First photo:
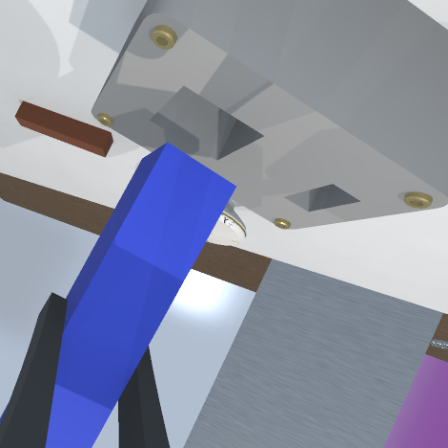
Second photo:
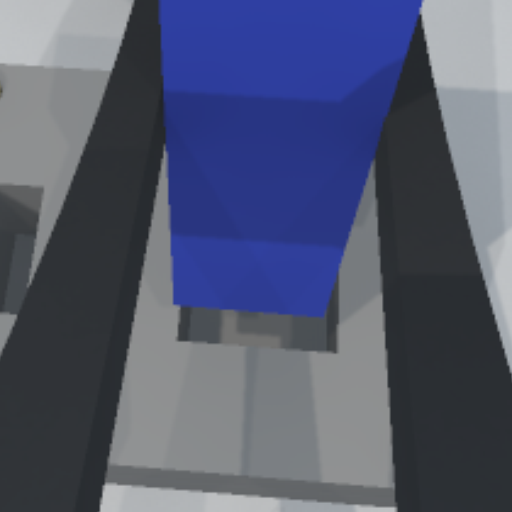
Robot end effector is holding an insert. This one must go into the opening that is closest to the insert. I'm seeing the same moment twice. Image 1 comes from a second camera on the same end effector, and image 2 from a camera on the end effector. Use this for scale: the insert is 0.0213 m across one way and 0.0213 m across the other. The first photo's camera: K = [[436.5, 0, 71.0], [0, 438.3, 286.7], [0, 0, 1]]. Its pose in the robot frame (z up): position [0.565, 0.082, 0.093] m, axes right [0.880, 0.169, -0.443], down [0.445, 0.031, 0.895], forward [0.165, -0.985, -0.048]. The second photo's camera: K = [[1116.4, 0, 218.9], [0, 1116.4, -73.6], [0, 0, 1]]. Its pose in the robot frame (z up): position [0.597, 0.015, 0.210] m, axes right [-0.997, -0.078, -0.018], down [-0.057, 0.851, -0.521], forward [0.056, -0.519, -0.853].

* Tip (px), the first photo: (186,171)
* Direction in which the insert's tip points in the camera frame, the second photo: [-0.02, 0.58, 0.81]
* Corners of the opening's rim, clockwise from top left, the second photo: (191,185), (341,195), (337,353), (176,340)

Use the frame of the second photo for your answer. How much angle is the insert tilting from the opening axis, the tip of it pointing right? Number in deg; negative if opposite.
-2

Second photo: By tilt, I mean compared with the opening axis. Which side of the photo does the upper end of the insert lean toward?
The right.
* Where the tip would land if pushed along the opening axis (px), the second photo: (252,261)
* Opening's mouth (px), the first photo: (202,127)
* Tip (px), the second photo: (252,238)
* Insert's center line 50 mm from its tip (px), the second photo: (272,77)
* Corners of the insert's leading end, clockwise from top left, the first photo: (142,158), (167,142), (236,186), (201,195)
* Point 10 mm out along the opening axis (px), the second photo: (262,248)
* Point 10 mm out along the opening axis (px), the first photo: (186,159)
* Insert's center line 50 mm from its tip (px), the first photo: (98,330)

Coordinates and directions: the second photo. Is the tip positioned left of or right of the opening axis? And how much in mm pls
Left, 1 mm

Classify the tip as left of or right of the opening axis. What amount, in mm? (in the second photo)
Left, 1 mm
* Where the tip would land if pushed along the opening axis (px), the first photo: (205,130)

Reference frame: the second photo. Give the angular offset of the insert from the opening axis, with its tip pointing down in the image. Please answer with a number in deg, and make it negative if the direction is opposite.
4
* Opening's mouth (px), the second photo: (261,265)
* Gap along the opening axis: 13 mm

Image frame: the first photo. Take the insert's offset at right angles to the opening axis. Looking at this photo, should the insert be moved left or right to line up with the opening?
It should be moved left.

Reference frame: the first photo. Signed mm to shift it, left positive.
1 mm
